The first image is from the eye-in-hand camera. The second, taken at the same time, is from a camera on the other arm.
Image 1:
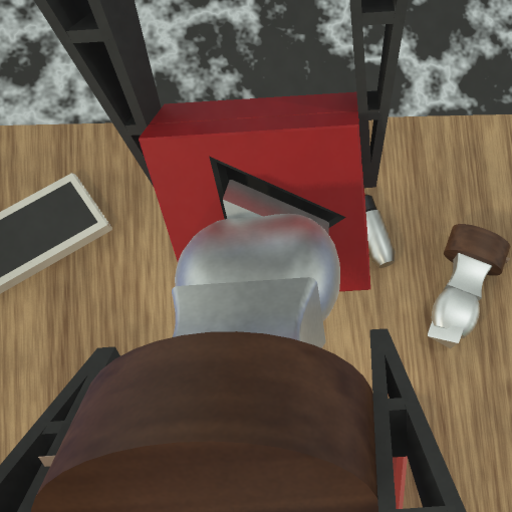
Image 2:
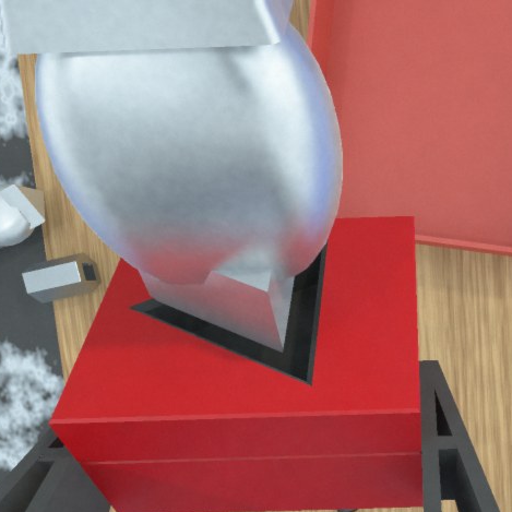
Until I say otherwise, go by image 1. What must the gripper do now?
Move the held fitting 1 mm left. Then push it straight in.
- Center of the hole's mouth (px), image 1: (266, 222)
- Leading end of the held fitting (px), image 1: (270, 224)
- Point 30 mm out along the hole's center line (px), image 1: (249, 295)
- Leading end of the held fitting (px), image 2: (246, 297)
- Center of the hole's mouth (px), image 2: (256, 303)
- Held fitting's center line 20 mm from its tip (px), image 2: (207, 169)
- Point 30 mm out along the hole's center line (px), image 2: (196, 92)
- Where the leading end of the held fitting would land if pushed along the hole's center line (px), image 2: (248, 303)
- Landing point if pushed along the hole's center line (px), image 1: (271, 222)
